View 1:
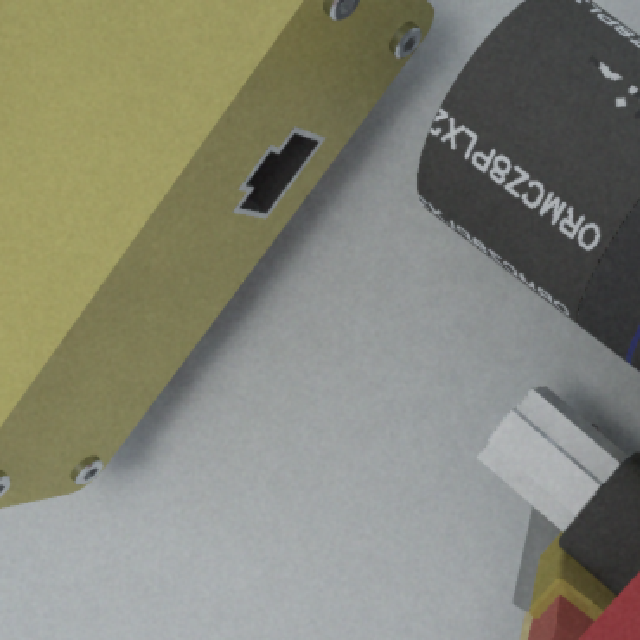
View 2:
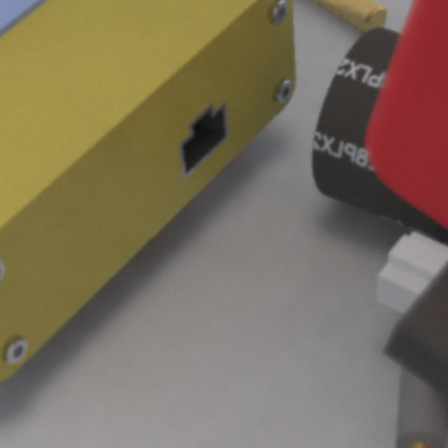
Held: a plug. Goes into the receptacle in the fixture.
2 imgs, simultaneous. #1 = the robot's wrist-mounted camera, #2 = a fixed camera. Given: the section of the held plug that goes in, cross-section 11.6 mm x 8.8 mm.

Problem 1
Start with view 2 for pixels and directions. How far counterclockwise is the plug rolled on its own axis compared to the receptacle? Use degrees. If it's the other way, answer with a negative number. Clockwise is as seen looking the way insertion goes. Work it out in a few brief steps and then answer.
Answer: Across its tip, its midline runs from (376, 287) to (411, 244)
Matched to the receptacle, that would run from (376, 287) to (411, 244)
So it's rolled about 0°
Answer: 0
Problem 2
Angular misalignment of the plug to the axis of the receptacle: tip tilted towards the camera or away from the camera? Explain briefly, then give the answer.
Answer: If it were straight, the plug would be seen about 70° from end-on
It's seen about 72° from end-on
Its tail end leans 72 - 70 = 2° away from the camera, so its tip points towards the camera
Answer: Towards
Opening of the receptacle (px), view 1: (279, 174)
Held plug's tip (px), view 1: (510, 420)
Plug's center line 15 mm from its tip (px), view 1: (598, 495)
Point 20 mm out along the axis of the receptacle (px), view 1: (392, 276)
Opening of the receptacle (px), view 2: (204, 140)
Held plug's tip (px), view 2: (394, 265)
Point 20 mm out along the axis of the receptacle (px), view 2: (296, 183)
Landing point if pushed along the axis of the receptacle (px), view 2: (191, 169)
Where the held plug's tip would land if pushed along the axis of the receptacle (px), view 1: (273, 204)
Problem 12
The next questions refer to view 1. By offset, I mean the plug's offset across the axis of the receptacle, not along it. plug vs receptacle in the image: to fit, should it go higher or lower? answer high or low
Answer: high
